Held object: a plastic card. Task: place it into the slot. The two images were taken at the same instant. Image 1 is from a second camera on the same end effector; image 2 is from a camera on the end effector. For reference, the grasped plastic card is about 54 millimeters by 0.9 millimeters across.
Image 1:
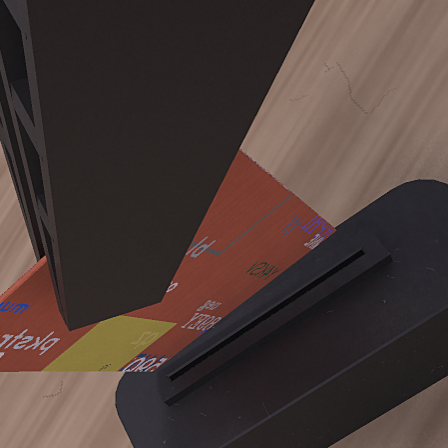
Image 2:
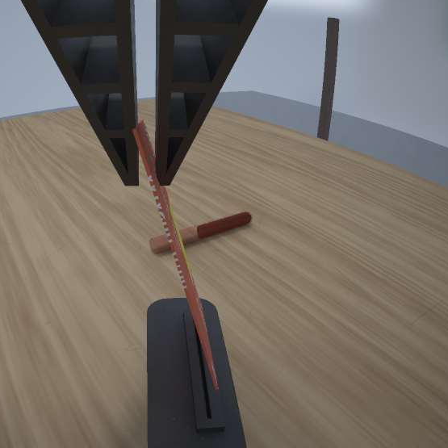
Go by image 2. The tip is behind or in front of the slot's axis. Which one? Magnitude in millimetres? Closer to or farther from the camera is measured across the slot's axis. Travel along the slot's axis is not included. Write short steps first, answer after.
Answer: Image 2: tip at [208, 342], slot at [201, 360]
Image 1: tip at [239, 303], slot at [262, 316]
Let g be the gap along the axis, d the offset away from image 2's camera, and s the offset to the right in image 2
s ≈ 1.6 mm
In image 2 it looks 7.3 mm out along the axis: 0.66 g + 0.76 d - 0.01 s = 7.3
In image 1 it looks -2.6 mm across the axis (right is positive): -0.96 d + 0.27 s = -2.6
Solving: g = 7.4 mm, d = 3.2 mm
Answer: Behind, 3.2 mm

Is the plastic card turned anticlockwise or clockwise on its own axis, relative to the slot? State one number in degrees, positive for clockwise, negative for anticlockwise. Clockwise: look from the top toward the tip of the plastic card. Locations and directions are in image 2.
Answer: 0

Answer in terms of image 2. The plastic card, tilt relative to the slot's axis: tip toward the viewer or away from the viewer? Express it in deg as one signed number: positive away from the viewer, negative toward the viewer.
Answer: -6

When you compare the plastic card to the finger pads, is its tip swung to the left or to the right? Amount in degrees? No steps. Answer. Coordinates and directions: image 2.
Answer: Right, 17°

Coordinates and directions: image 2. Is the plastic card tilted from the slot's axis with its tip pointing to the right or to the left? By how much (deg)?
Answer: Right, 19°
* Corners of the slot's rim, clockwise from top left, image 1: [171, 374], [357, 250], [360, 254], [173, 378]
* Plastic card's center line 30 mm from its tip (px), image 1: [193, 292]
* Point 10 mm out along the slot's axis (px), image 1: [250, 299]
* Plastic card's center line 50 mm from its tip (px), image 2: [172, 227]
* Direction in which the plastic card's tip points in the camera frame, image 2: [0.30, 0.91, 0.28]
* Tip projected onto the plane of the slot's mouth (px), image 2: [206, 355]
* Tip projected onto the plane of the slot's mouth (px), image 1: [248, 316]

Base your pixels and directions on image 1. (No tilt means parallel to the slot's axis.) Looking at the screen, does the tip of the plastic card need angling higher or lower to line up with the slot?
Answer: Lower

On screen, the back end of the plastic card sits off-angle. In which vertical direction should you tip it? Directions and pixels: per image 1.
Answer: Up

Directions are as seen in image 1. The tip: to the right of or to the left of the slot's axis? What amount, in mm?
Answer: Left, 3.4 mm

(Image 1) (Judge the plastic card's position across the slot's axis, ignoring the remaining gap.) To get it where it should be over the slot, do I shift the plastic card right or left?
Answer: right
